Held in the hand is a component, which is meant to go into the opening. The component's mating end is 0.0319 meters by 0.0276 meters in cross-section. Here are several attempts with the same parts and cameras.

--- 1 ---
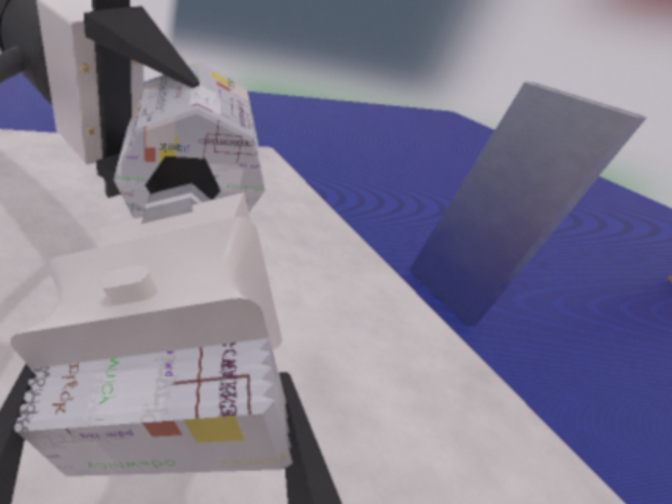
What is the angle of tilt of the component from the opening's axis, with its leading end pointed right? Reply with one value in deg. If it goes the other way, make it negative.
3.0
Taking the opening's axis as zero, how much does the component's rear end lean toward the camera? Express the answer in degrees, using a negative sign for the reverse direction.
3.3

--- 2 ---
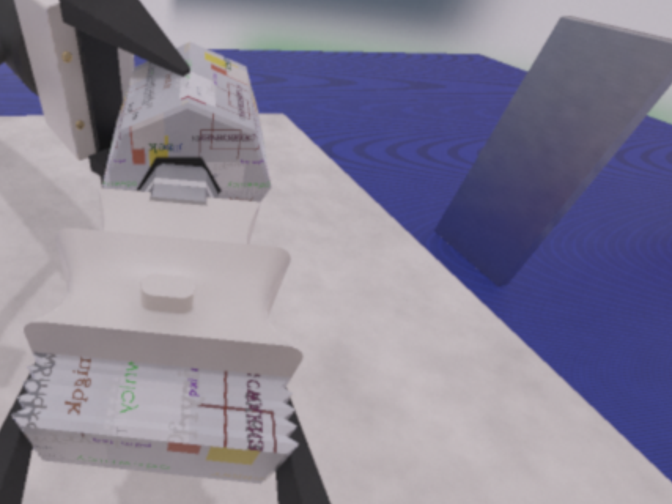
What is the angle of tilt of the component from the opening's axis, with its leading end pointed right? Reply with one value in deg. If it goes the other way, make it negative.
2.1
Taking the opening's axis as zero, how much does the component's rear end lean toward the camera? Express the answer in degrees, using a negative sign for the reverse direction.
-0.5

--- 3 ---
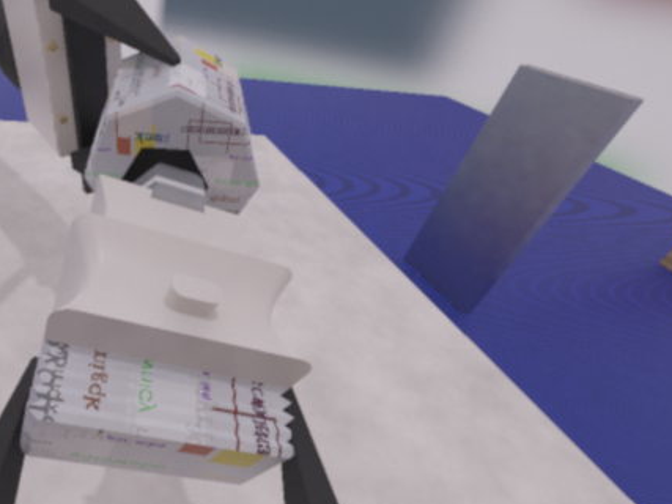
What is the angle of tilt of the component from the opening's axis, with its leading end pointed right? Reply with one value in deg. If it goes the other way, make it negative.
-0.8
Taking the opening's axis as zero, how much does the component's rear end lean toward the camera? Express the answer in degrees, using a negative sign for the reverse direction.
-2.3

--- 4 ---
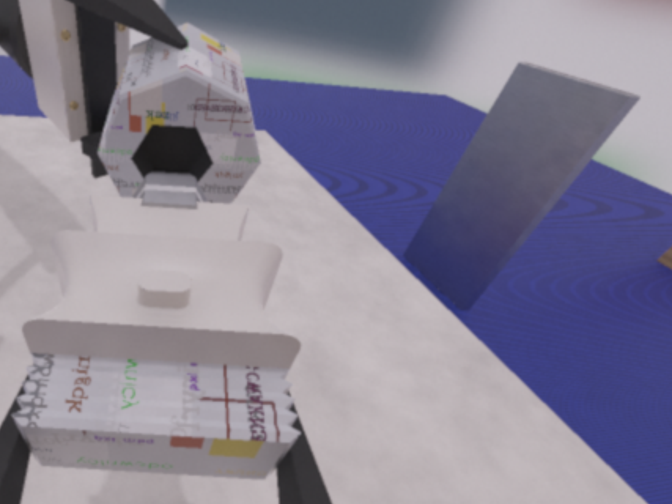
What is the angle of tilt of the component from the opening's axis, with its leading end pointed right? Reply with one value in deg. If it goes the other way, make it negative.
0.0
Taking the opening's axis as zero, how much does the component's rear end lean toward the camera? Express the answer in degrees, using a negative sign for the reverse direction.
0.0

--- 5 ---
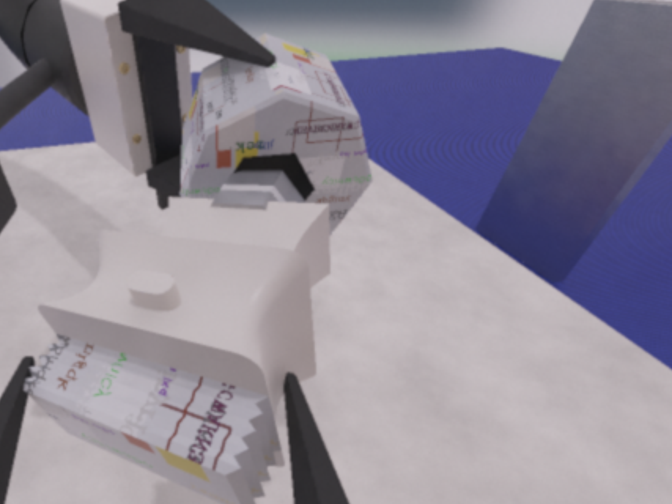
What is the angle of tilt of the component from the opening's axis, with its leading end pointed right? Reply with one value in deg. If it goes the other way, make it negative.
25.3

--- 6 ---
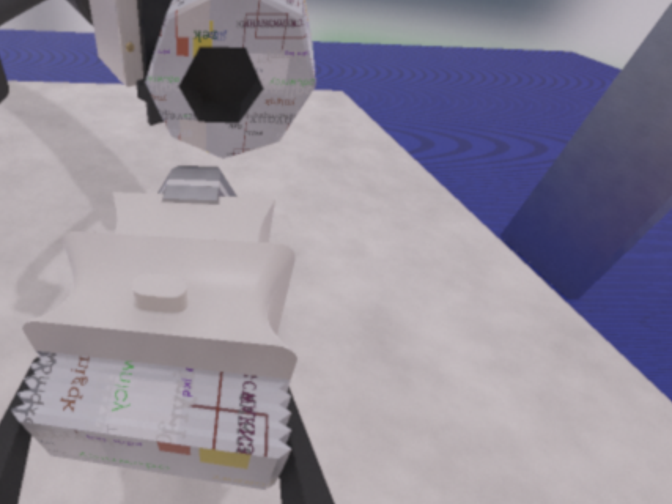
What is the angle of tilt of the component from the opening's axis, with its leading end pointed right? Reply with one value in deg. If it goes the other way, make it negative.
0.0
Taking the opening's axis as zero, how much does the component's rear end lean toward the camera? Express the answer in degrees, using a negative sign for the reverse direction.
0.0

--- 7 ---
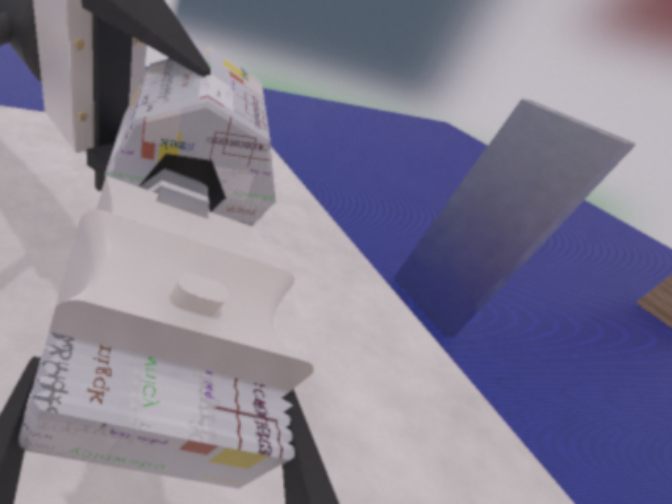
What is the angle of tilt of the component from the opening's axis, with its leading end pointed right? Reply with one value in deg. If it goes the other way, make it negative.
-2.6
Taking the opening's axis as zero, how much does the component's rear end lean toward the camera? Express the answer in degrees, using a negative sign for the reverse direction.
-0.1

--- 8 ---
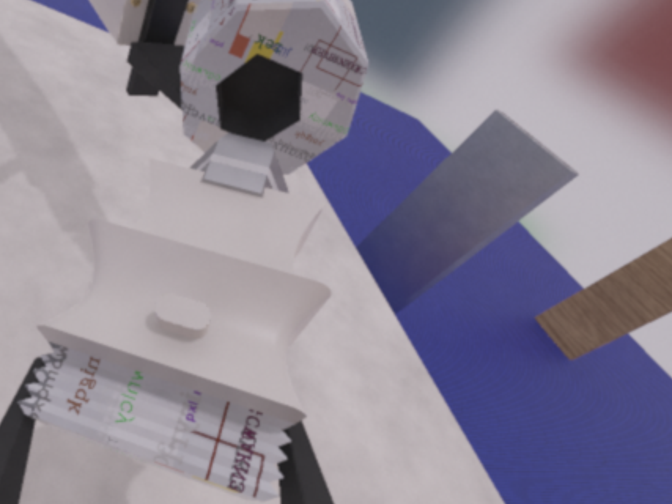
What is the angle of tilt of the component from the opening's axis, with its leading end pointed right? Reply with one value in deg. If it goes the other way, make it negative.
12.3
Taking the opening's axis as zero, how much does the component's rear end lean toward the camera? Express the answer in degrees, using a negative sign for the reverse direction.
-9.2
